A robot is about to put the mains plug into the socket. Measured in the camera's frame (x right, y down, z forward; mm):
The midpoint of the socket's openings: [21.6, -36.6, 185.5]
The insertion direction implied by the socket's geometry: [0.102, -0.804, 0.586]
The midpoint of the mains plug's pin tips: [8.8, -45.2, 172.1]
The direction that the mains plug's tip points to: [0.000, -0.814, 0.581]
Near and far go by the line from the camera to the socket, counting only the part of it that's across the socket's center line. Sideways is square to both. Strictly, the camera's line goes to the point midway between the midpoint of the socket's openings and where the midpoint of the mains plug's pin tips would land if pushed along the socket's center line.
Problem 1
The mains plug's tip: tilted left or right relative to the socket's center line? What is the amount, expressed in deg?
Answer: 5.8 degrees left
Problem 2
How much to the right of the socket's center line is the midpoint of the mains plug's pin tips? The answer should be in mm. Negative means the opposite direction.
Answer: -12
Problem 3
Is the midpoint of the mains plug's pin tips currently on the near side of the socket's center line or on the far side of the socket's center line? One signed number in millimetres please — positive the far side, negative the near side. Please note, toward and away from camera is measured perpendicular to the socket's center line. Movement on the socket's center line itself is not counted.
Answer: -16
